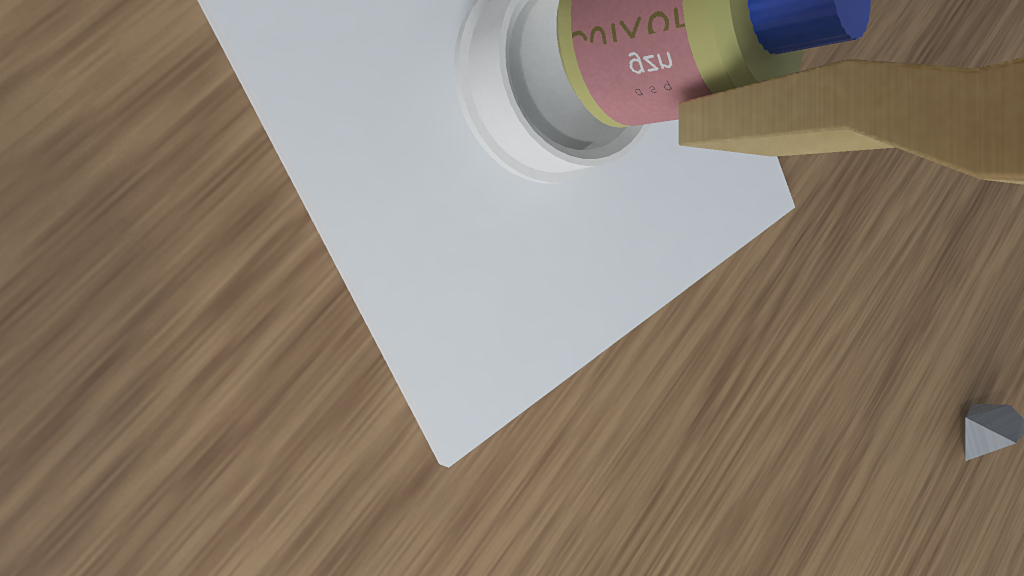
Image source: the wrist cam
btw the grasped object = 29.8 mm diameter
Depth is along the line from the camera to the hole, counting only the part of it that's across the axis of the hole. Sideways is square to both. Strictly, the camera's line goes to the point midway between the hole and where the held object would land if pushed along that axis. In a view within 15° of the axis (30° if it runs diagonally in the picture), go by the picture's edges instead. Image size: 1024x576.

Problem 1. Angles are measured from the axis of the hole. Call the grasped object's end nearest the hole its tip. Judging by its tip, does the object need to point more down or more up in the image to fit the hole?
down
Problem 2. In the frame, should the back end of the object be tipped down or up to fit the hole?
up
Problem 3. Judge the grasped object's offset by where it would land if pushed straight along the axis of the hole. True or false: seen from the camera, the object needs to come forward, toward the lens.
False
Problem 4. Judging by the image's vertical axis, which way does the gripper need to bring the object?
Down
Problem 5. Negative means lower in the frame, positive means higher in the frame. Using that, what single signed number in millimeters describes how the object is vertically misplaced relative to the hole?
+2.8 mm
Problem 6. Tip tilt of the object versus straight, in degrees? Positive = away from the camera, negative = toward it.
-14.1°
